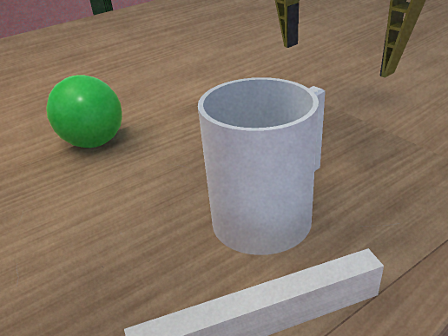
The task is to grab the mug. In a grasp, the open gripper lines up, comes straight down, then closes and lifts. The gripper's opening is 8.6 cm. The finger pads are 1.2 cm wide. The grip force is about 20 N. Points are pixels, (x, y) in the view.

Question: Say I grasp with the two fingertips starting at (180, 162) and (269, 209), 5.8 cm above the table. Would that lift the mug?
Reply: No.
